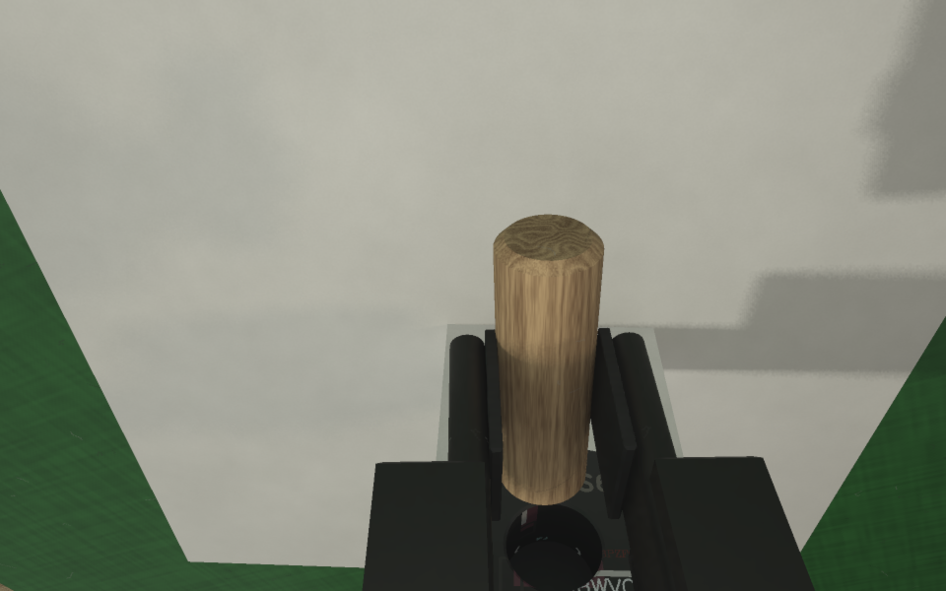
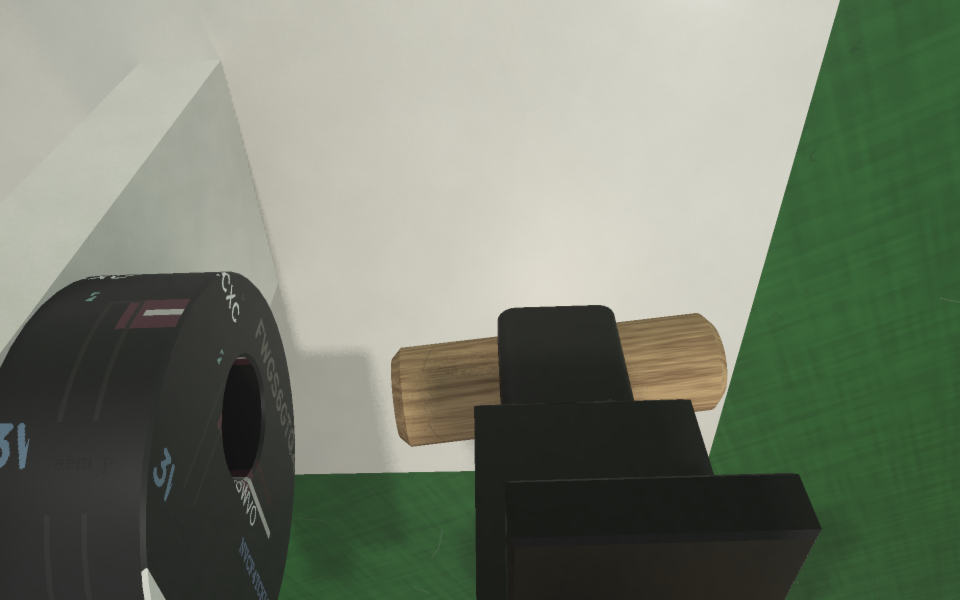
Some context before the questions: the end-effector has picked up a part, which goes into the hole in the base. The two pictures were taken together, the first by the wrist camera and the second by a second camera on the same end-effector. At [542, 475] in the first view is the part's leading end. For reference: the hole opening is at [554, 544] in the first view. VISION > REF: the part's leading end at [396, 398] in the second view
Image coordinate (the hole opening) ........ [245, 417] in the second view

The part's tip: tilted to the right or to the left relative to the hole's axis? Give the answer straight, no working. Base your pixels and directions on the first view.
right

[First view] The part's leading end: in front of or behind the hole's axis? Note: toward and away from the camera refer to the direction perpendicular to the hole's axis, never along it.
in front

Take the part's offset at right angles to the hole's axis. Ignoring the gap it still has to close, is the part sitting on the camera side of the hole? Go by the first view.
Yes

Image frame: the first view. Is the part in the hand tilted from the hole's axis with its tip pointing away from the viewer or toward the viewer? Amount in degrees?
5 degrees toward

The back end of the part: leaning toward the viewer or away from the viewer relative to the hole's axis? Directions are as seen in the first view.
away
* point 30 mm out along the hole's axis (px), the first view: [563, 477]
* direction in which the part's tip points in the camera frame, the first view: [0.04, 0.81, 0.59]
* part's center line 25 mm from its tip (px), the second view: [520, 383]
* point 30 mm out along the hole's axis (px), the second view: [391, 413]
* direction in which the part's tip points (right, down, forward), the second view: [-0.99, 0.11, -0.04]
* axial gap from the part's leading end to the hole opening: 32 mm
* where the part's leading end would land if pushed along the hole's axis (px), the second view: [239, 402]
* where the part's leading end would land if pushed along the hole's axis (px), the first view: [534, 546]

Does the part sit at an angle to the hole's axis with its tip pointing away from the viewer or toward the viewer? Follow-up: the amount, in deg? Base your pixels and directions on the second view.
2 degrees toward

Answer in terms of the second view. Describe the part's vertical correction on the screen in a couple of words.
Move it down

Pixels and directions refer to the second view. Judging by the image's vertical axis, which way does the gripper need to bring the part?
Down
